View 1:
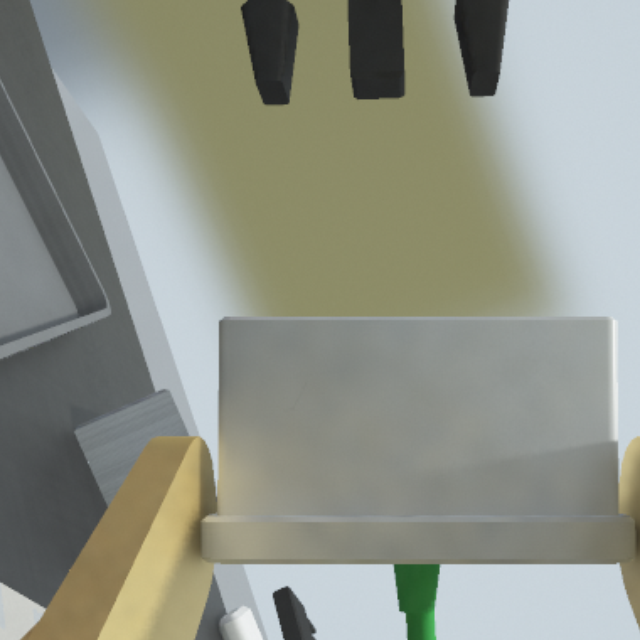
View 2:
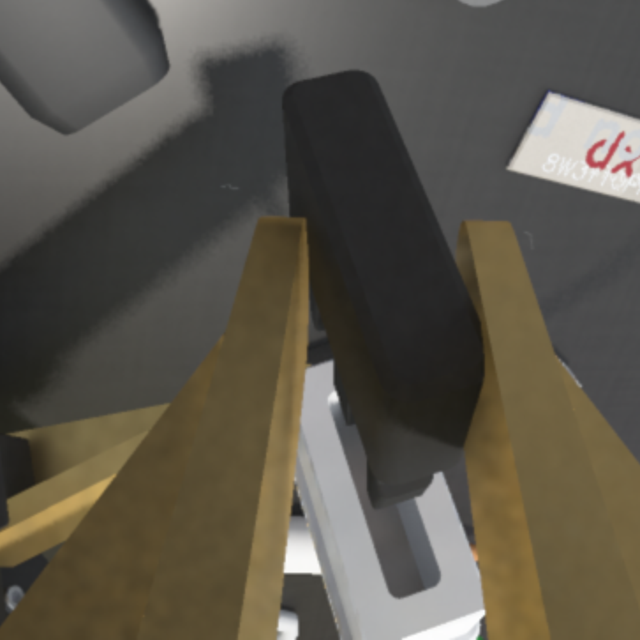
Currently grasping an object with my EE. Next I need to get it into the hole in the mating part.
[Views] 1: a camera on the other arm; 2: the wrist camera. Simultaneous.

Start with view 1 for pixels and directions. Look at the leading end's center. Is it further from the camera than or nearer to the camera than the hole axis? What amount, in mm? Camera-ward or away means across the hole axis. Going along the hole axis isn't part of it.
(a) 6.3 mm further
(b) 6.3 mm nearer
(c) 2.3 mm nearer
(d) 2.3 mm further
c
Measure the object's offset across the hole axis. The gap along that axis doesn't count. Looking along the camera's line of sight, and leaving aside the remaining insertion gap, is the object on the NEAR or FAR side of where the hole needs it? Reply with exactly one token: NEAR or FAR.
NEAR
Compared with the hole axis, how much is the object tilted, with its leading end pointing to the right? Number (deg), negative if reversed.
+2
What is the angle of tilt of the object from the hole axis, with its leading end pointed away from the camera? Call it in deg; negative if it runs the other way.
0
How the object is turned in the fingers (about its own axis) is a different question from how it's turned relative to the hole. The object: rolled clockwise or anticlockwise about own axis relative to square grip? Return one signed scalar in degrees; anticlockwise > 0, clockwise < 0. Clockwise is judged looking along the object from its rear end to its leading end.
+19
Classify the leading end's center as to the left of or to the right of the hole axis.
left
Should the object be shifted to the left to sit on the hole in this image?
No
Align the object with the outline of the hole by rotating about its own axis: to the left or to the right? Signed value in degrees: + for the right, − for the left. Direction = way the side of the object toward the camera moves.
+1
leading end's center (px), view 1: (378, 89)
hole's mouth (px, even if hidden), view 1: (416, 329)
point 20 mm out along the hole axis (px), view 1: (416, 146)
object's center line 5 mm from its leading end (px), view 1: (376, 43)
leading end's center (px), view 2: (364, 398)
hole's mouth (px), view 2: (381, 484)
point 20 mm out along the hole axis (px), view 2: (391, 439)
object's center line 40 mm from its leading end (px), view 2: (379, 211)
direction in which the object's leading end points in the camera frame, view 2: [-0.03, 0.56, 0.83]
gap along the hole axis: 25.3 mm
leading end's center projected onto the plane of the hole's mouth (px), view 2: (357, 461)
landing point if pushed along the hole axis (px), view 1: (378, 325)
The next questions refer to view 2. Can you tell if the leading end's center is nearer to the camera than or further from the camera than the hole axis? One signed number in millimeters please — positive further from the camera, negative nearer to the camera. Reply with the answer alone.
+2.6
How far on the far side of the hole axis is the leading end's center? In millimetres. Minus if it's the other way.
+2.6
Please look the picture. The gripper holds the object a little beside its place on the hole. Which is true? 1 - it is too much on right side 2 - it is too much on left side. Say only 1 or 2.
2
